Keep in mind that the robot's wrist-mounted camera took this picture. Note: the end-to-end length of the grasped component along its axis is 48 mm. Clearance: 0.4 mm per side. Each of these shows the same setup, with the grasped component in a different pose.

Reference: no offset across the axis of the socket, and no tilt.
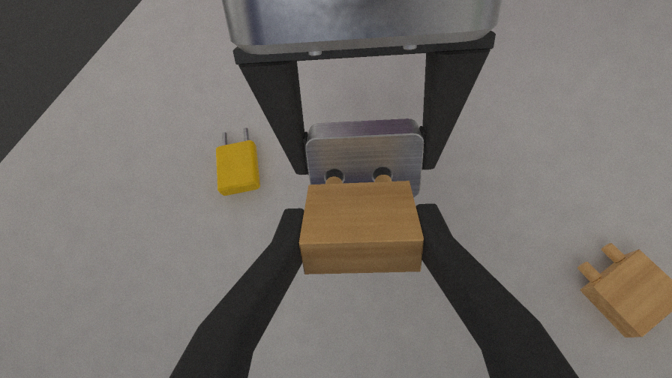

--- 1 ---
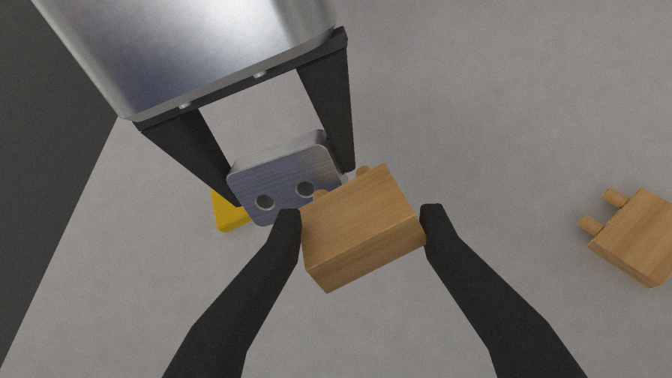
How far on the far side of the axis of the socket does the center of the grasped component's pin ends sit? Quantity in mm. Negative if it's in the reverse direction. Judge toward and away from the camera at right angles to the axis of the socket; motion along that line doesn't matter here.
-16
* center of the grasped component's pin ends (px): (342, 184)
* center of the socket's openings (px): (284, 196)
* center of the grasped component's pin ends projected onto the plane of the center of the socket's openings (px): (342, 178)
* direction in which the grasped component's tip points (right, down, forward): [-0.18, -0.54, 0.82]

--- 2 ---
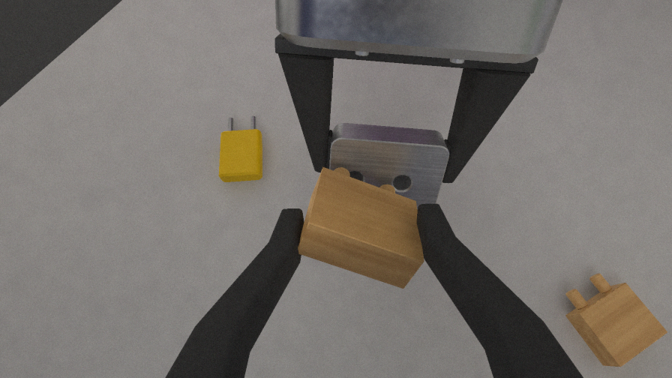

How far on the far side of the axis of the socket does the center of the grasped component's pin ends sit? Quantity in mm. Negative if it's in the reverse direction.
-2
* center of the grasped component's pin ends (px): (364, 182)
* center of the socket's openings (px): (378, 181)
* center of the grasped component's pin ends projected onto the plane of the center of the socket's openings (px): (364, 178)
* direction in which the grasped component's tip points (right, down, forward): [0.10, -0.57, 0.82]
